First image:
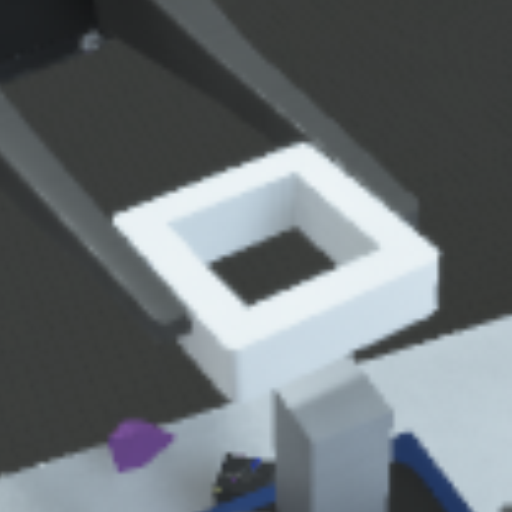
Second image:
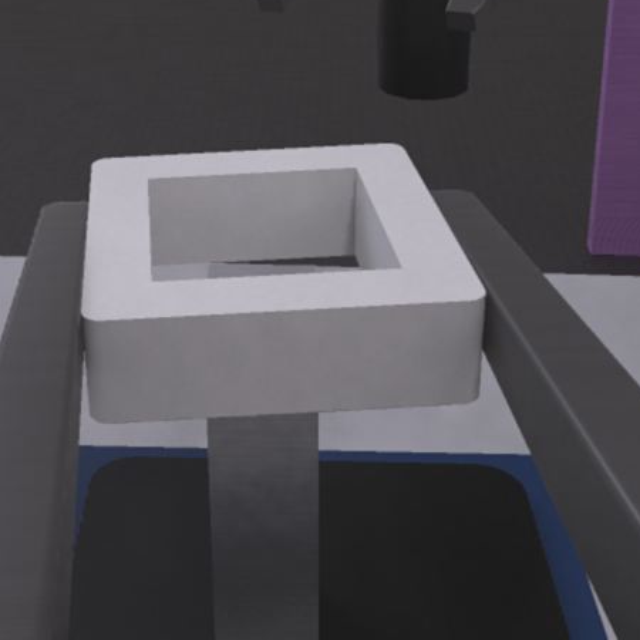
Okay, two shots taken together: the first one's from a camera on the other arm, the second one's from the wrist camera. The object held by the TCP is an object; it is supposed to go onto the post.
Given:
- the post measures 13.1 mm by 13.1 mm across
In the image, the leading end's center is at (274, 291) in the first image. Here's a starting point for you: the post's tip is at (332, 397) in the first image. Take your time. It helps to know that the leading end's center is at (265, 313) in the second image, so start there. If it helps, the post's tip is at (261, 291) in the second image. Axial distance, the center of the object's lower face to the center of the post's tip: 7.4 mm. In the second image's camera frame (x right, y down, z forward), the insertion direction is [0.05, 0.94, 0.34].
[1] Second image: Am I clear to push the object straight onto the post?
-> No. Turn the object 6.8° clockwise, as seen from its back end. Move the object 17.2 mm away from the camera. Then slide it straight on.
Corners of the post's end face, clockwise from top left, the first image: (271, 383), (350, 354), (393, 411), (312, 442)
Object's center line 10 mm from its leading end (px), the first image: (272, 238)
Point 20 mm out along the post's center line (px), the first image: (333, 292)
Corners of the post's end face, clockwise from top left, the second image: (208, 264), (315, 265), (318, 321), (202, 320)
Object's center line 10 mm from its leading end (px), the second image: (263, 225)
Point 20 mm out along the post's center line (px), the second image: (257, 135)
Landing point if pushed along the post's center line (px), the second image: (266, 374)
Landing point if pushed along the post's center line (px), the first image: (275, 327)
